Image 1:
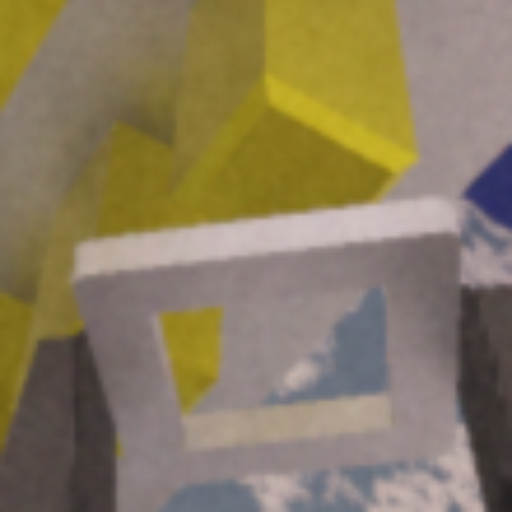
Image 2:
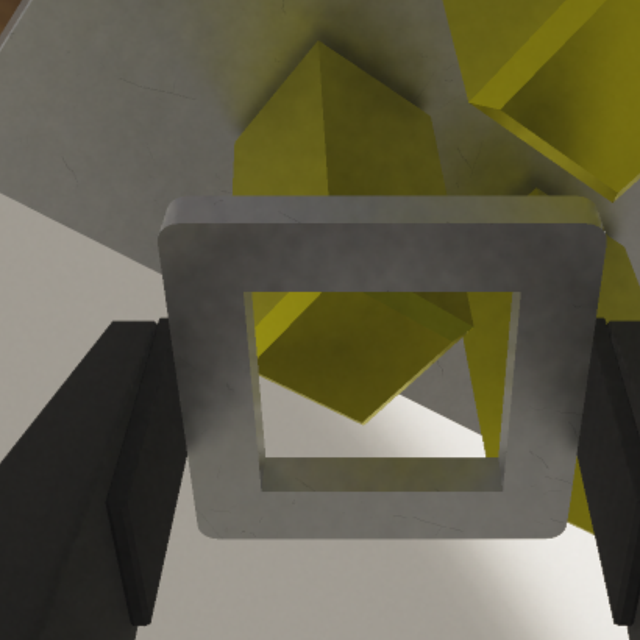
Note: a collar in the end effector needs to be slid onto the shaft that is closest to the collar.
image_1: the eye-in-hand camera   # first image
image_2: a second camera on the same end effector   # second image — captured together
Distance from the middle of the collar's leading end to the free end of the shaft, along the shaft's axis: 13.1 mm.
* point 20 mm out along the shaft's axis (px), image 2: (360, 490)
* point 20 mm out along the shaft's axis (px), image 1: (292, 304)
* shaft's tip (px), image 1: (290, 190)

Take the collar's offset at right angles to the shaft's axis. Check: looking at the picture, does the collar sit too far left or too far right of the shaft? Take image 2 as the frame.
Too far right

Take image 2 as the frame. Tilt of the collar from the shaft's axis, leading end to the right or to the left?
right

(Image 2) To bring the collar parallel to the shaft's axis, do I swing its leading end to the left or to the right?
left
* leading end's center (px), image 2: (382, 365)
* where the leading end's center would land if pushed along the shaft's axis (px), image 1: (276, 265)

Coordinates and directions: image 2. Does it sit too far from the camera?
No.

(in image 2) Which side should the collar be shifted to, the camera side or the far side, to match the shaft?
The far side, 11.1 mm.
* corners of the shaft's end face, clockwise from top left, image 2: (336, 277), (452, 341), (362, 423), (247, 368)
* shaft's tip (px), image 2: (349, 355)

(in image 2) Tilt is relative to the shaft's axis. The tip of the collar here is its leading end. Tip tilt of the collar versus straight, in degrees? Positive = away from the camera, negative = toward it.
+7°
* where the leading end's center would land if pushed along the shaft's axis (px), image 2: (373, 281)
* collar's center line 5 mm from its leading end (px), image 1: (279, 373)
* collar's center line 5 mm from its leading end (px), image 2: (382, 397)
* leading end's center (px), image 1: (275, 339)
